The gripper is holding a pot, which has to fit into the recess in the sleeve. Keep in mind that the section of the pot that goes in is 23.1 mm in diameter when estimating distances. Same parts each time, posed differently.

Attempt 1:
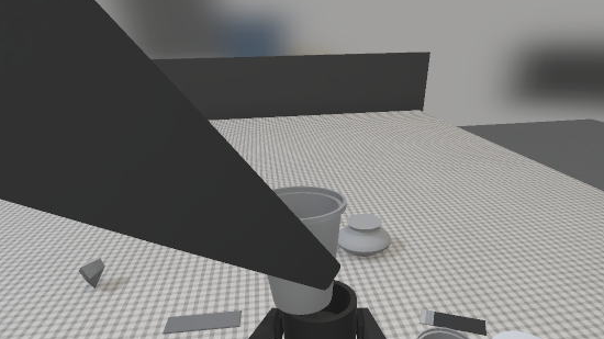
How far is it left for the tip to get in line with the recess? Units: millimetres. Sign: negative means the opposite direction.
-6.3
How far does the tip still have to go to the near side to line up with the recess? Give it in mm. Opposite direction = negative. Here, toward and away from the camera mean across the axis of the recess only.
1.5
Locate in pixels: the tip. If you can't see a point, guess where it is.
[302, 296]
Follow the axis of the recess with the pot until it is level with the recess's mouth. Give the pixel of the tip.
[302, 297]
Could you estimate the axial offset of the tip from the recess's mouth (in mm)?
0.2

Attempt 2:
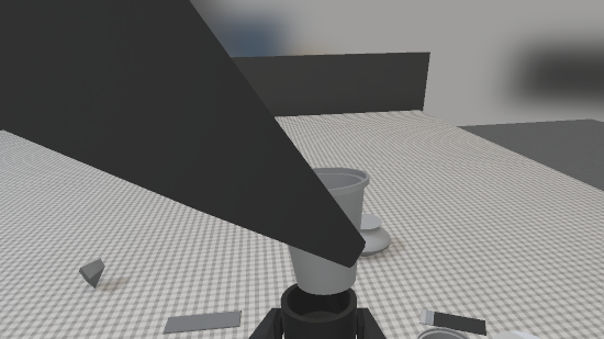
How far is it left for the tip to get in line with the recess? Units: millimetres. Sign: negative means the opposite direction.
3.2
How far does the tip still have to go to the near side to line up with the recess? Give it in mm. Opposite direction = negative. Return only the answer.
2.9
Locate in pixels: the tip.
[326, 279]
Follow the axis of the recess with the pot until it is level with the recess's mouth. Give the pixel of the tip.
[326, 294]
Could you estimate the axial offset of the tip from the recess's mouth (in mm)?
7.0

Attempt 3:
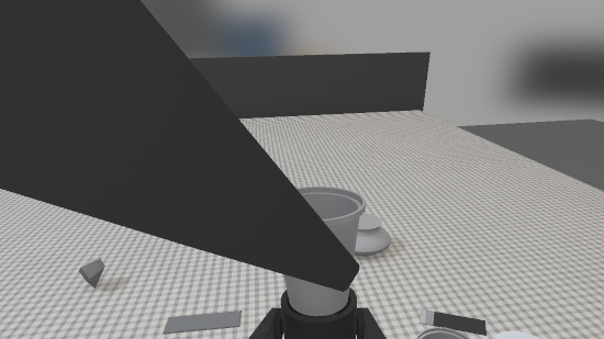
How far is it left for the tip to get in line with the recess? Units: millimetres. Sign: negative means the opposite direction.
0.0
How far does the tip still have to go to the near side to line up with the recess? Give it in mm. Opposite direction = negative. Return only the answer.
0.0
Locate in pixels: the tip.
[318, 298]
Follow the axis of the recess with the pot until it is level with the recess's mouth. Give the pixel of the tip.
[318, 298]
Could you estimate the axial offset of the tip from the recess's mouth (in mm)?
0.2

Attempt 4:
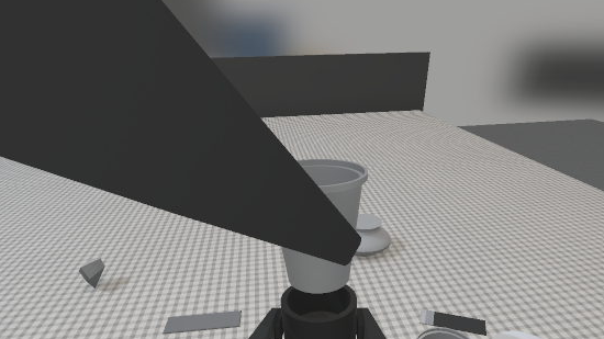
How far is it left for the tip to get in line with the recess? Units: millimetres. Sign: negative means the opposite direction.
0.4
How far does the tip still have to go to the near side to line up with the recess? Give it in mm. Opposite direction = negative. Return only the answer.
-0.8
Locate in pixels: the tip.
[318, 276]
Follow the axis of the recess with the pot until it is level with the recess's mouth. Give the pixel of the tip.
[319, 299]
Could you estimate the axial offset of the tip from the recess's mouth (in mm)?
10.7

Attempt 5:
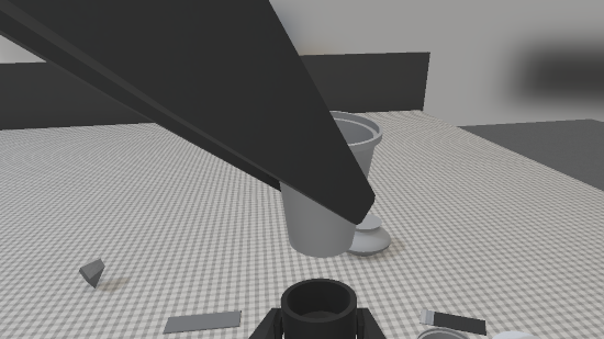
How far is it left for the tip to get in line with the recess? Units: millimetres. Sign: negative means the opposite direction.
1.6
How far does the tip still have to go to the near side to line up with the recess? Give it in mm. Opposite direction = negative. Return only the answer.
1.3
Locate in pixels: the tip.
[320, 238]
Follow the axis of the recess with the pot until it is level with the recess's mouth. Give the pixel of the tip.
[322, 296]
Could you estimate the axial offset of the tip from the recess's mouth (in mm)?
25.4

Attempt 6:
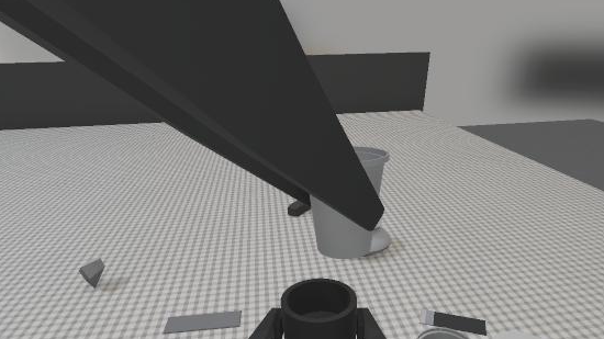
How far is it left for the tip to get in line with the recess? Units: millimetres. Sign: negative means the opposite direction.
10.8
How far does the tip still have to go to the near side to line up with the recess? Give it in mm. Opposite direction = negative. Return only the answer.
23.2
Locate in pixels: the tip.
[343, 247]
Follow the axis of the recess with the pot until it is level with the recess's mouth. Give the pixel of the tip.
[343, 268]
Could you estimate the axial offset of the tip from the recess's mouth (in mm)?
10.7

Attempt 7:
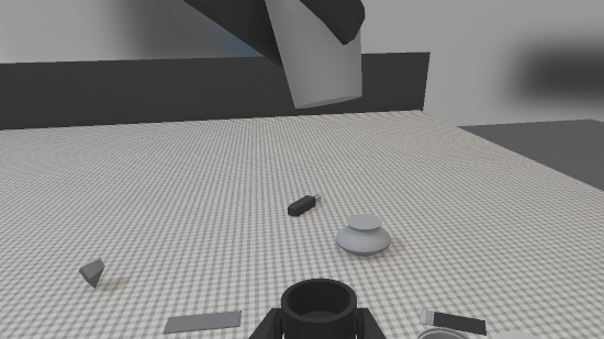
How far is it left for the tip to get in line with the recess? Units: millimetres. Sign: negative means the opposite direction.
5.4
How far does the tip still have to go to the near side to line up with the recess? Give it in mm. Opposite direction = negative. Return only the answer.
18.3
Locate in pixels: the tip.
[328, 102]
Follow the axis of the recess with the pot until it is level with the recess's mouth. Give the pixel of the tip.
[331, 274]
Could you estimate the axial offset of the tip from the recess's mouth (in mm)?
69.0

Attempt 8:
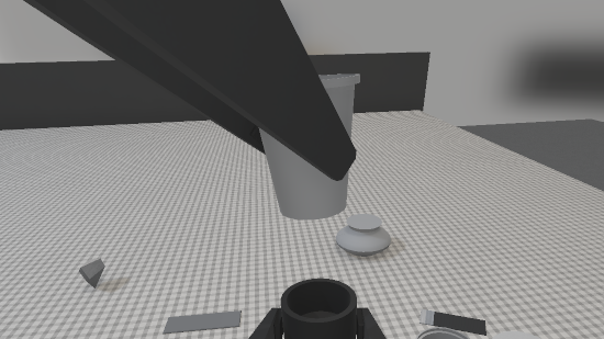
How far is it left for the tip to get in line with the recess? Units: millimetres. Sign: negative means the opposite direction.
-0.7
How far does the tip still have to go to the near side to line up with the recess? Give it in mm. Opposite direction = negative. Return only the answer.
2.4
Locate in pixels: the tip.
[313, 207]
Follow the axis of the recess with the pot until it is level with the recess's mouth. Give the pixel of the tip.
[316, 294]
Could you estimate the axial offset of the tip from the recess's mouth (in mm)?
37.2
